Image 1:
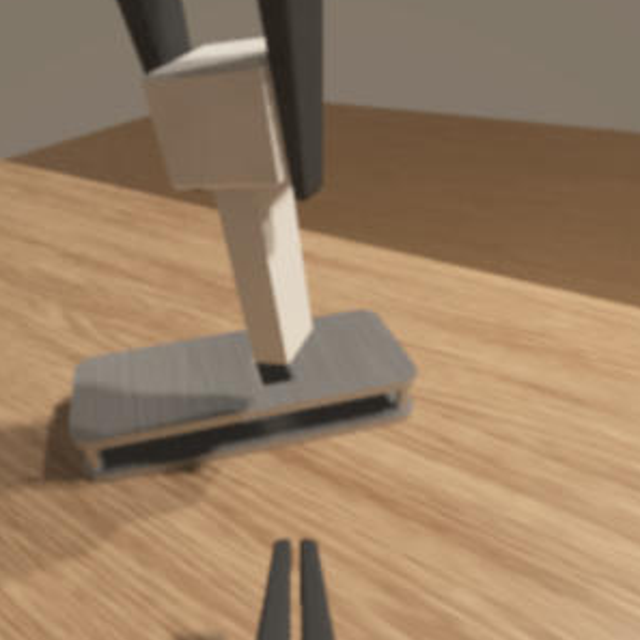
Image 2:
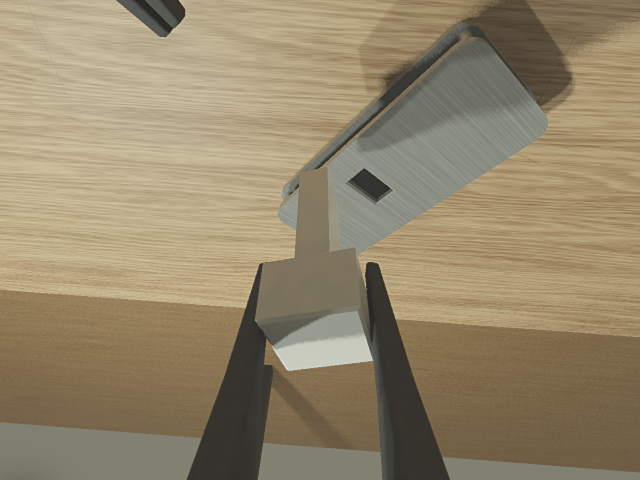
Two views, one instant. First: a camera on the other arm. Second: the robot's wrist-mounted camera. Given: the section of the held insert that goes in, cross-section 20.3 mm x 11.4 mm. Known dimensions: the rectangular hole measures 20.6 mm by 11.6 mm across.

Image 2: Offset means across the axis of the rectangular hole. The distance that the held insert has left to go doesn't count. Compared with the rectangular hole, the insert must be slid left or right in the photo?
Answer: Right

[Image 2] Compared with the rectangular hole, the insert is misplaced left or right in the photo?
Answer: Left

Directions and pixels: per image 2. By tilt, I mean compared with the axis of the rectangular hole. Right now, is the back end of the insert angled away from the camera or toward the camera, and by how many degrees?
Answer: Toward the camera, 4 degrees

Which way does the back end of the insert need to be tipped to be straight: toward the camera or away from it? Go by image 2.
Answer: The back end needs to be tipped away from the camera.

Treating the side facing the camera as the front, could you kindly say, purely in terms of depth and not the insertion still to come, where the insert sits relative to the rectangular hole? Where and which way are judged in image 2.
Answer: In front of it

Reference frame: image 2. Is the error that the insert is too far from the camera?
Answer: No

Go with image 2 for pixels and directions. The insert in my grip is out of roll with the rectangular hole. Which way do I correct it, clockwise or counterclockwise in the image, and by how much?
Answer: Counterclockwise, by 36°.

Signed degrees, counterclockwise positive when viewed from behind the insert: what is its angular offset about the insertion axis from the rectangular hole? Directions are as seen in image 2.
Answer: -36

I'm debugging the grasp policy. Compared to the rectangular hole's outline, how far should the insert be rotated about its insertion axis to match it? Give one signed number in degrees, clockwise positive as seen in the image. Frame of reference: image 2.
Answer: -36°

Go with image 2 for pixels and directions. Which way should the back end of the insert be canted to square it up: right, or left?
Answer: It should be canted left.

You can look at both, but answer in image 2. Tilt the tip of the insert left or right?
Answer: Right

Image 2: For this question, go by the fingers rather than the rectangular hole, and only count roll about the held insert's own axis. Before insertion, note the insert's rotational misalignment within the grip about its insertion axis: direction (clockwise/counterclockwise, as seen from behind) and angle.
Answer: Counterclockwise, 14°
